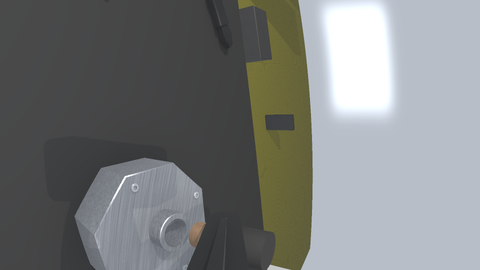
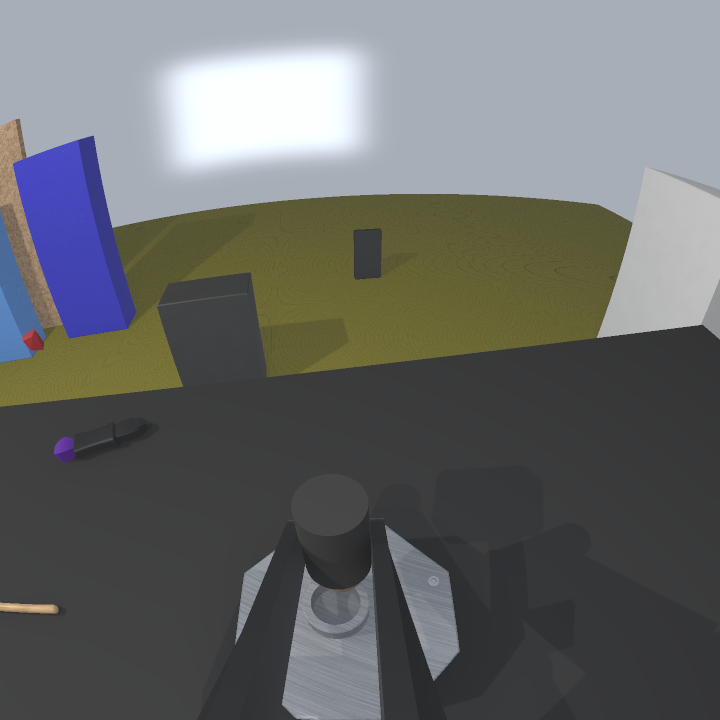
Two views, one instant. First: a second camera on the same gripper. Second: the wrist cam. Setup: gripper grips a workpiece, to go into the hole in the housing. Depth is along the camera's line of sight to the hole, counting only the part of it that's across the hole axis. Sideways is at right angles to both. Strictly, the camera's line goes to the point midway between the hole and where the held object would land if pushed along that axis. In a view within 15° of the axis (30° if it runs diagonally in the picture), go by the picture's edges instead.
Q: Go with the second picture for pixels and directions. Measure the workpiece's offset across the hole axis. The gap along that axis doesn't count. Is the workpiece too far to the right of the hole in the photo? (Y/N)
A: Y
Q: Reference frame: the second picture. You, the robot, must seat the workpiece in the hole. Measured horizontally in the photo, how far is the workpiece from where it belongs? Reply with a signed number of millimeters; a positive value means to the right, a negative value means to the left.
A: +3.2 mm
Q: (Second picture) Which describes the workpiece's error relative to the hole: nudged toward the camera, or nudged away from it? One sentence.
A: It's nudged away from the camera.
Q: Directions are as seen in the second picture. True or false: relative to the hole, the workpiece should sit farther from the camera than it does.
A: False
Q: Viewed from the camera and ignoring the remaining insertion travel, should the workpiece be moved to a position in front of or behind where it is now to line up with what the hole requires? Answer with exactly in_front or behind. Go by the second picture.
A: in_front
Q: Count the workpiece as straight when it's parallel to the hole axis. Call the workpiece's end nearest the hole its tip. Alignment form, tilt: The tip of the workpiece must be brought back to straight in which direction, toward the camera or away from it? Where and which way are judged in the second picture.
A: The tip must be brought back 4° away from the camera.
